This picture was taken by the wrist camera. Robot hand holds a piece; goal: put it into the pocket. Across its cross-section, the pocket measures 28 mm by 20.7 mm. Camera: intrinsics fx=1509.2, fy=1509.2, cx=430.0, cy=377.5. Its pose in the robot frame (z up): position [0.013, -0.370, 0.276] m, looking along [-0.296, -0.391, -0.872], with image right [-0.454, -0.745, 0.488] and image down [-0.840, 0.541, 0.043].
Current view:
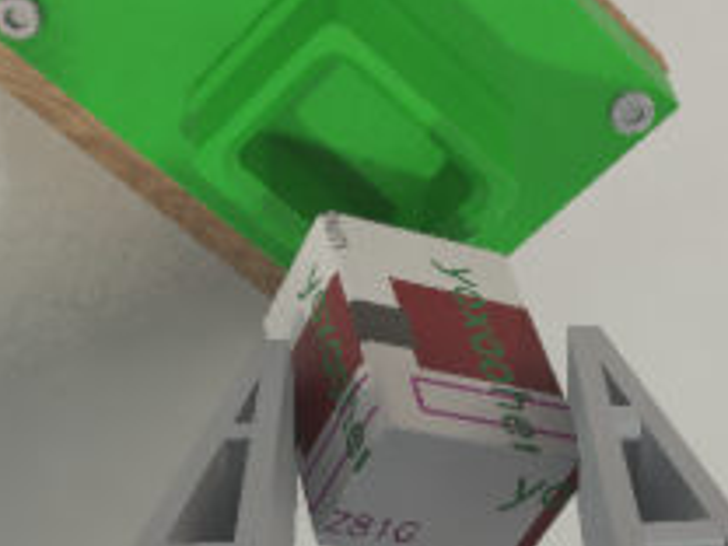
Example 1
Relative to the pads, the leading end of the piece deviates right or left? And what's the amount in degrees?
left, 11°
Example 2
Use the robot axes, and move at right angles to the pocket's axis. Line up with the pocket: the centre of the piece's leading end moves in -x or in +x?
+x
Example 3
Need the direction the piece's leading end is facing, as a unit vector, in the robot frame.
[0.48, -0.47, -0.74]
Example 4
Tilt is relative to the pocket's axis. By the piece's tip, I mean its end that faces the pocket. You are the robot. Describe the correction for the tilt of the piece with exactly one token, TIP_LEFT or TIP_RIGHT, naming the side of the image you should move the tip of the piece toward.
TIP_RIGHT
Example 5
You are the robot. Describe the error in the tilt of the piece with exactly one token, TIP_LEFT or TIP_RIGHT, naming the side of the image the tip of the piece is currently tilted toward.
TIP_LEFT
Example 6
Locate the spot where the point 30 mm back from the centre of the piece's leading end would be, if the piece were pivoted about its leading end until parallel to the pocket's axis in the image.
(392,431)
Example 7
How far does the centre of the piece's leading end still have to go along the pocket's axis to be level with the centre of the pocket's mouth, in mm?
23.9 mm
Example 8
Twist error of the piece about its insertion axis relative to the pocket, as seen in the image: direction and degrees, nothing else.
counterclockwise 20°
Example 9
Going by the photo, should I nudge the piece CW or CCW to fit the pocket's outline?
Nudge it 20° CW.
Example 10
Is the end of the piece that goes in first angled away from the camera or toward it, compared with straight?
toward
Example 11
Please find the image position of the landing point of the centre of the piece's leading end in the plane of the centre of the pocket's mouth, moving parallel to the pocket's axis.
(382,202)
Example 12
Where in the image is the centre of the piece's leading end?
(386,290)
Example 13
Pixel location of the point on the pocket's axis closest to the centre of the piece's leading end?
(358,265)
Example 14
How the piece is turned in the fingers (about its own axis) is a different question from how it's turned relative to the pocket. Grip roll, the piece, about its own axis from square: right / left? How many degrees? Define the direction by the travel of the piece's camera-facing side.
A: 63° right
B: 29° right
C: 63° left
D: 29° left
B
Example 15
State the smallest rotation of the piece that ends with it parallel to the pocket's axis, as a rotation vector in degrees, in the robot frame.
[-5, 11, -10]
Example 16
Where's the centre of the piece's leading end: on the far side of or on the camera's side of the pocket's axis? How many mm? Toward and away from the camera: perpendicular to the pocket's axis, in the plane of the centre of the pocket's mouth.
far side, 3.7 mm
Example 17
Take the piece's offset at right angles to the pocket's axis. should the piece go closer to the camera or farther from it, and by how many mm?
closer to the camera, 3.7 mm
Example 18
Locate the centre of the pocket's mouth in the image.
(357,179)
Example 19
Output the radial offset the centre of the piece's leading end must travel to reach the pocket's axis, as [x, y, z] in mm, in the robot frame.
[4.6, 1.7, 0.2]
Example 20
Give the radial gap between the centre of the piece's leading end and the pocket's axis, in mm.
5.0 mm
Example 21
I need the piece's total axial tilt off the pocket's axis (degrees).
15°
